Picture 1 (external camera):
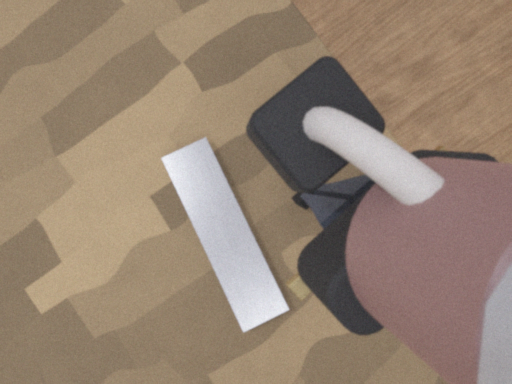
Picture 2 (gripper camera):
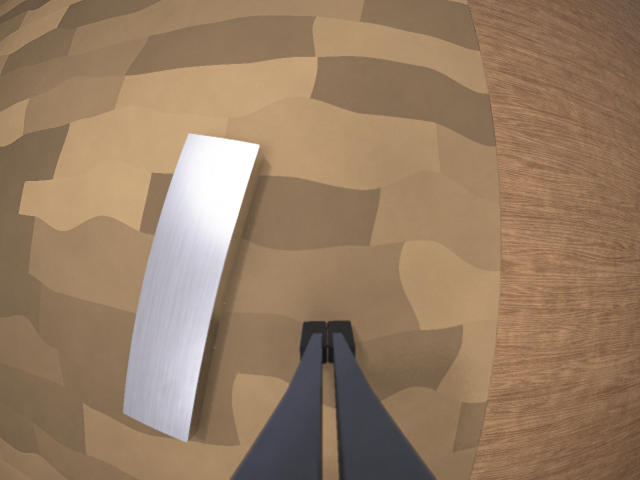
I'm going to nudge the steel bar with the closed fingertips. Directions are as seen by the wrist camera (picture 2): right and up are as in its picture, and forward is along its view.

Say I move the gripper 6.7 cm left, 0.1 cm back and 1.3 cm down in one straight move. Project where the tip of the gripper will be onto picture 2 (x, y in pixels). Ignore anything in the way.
(178, 351)

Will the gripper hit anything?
Yes.

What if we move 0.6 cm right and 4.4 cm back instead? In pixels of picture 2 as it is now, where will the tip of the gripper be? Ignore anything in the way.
(351, 369)
